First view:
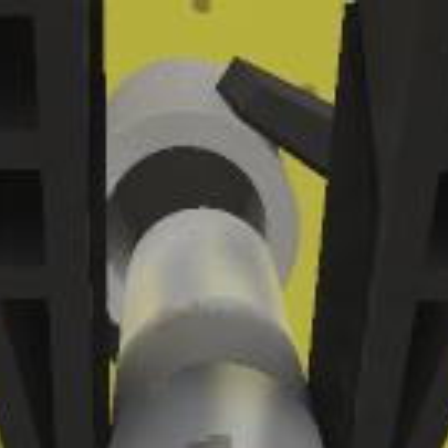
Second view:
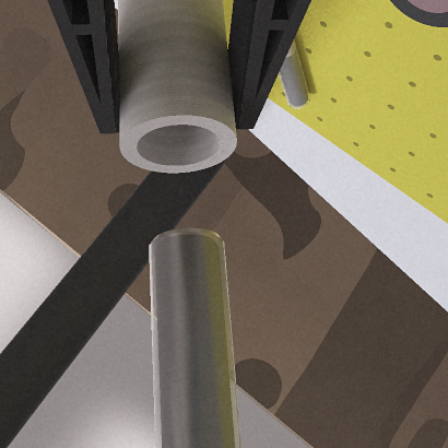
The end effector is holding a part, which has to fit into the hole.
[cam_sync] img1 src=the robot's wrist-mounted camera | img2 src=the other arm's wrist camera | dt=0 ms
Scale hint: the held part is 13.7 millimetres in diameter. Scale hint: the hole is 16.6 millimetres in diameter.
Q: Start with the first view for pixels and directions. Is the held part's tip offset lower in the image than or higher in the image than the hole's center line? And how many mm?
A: 1 mm lower
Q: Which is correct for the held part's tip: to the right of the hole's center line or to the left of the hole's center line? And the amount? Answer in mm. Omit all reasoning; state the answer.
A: 1 mm right
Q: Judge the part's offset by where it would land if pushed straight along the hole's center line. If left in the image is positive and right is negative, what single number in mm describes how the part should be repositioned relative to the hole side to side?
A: +1 mm
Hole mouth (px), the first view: (185, 231)
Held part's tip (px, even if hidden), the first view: (201, 283)
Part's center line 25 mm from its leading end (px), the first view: (205, 341)
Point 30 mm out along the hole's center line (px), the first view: (187, 287)
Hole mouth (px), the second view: (178, 146)
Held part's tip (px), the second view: (186, 240)
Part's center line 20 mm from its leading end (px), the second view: (192, 351)
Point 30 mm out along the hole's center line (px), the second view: (186, 293)
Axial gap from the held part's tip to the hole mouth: 21 mm
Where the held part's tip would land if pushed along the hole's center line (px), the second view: (180, 141)
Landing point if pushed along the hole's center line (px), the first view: (198, 245)
